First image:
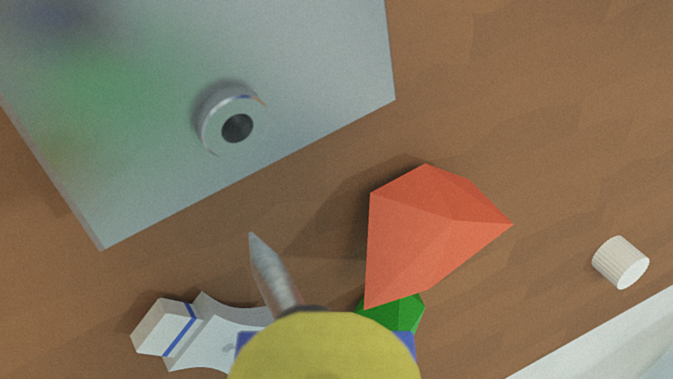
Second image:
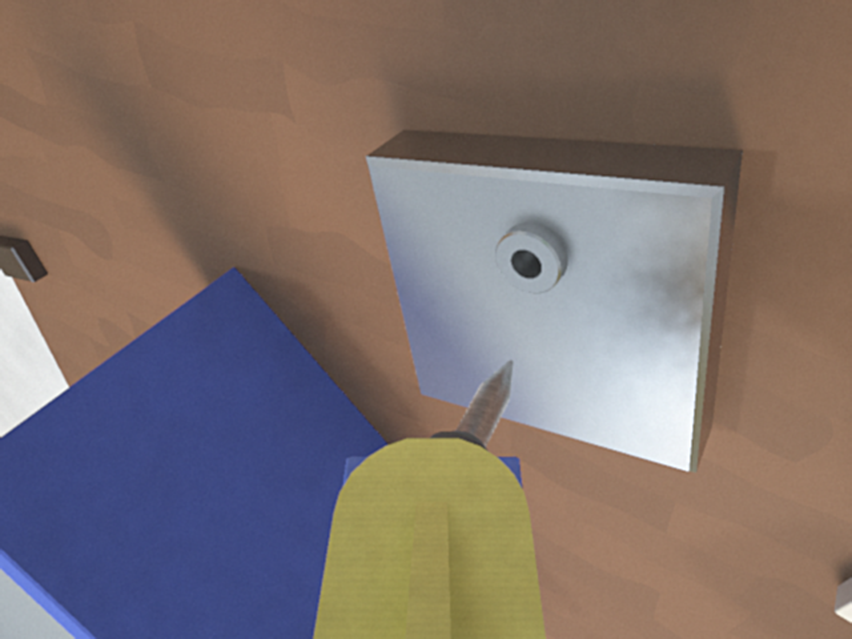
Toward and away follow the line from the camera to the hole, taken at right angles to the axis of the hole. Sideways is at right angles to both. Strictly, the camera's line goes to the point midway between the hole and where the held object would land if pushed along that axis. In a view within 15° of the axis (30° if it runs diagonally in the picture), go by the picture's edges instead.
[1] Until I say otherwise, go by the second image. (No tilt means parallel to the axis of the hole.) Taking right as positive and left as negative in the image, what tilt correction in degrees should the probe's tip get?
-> 6°
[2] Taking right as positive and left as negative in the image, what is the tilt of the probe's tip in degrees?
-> -6°
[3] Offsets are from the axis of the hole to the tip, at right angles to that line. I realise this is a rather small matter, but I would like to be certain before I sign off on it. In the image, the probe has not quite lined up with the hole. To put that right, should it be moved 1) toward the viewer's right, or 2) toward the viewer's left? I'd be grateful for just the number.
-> 2
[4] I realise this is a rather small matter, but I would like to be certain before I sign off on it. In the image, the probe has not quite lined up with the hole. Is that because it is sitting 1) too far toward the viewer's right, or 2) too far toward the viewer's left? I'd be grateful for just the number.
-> 1
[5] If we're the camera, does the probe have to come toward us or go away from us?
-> away from us
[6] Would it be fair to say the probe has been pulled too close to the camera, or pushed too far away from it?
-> pulled
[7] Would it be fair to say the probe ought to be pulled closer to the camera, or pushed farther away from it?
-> pushed
